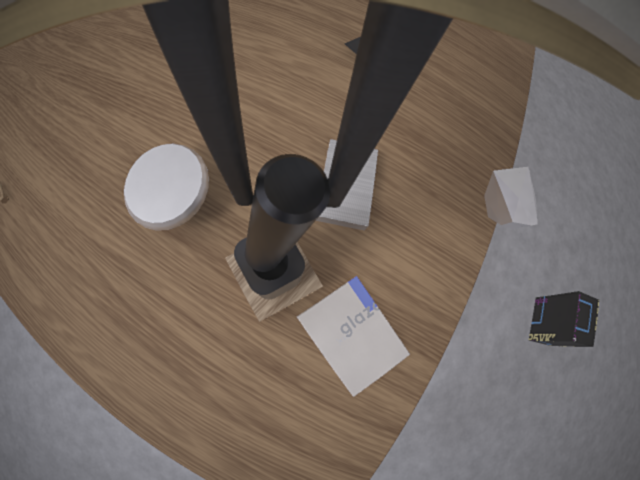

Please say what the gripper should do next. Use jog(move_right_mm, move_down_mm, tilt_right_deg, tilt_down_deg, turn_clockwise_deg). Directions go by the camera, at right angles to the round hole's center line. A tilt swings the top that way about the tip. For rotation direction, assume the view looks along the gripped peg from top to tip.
jog(3.4, 2.5, -9, 0, 0)
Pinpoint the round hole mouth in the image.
[269, 261]
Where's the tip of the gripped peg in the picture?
[262, 254]
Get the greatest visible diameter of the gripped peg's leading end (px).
29 px
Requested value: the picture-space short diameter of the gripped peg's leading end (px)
28 px
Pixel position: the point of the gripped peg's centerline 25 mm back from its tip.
[267, 244]
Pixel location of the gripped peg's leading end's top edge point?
[263, 240]
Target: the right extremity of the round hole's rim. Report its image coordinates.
[288, 262]
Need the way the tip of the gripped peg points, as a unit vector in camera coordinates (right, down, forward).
[-0.26, 0.22, 0.94]
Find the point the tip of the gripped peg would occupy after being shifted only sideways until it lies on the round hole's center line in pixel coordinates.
[268, 258]
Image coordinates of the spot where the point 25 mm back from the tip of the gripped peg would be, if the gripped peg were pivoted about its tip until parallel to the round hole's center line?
[258, 244]
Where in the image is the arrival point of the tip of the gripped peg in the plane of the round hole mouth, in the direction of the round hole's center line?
[263, 257]
